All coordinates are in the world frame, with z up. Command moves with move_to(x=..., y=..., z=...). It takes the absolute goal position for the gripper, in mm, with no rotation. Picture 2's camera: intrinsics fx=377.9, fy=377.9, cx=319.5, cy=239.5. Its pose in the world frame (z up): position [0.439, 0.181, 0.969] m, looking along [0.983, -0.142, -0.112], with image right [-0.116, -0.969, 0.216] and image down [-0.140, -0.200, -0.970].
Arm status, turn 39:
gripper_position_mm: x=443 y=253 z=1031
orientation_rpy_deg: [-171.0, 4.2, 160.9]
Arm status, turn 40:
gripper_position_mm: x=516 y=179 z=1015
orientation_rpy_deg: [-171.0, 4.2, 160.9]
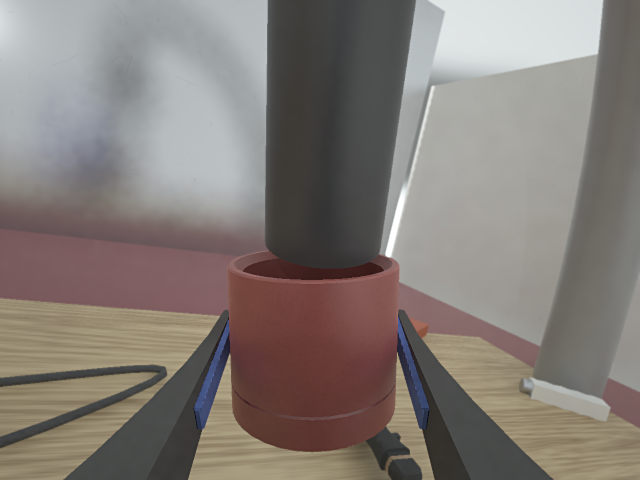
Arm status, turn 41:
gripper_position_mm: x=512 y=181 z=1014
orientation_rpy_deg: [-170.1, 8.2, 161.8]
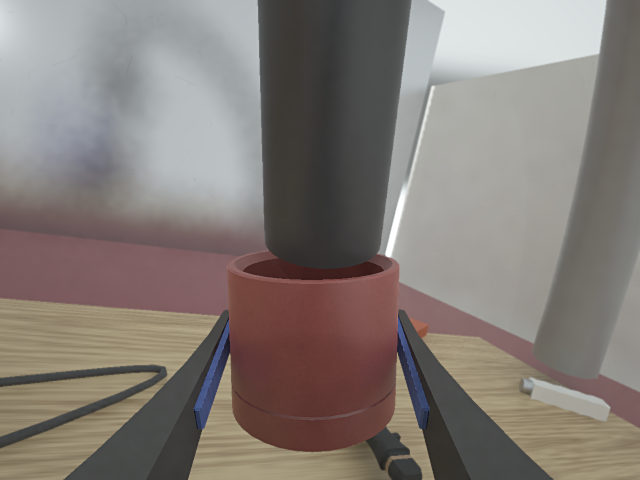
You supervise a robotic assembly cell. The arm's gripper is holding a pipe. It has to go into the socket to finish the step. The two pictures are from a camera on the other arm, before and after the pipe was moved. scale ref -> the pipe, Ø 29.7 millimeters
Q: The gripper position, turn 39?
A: x=443 y=253 z=1031
